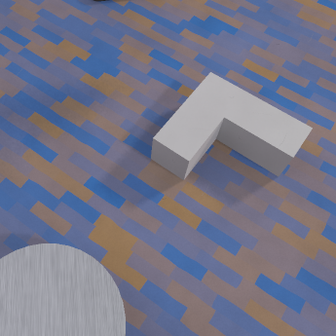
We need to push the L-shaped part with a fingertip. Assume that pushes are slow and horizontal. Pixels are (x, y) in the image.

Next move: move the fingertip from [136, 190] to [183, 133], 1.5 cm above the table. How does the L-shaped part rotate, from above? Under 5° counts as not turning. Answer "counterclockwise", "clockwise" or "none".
clockwise
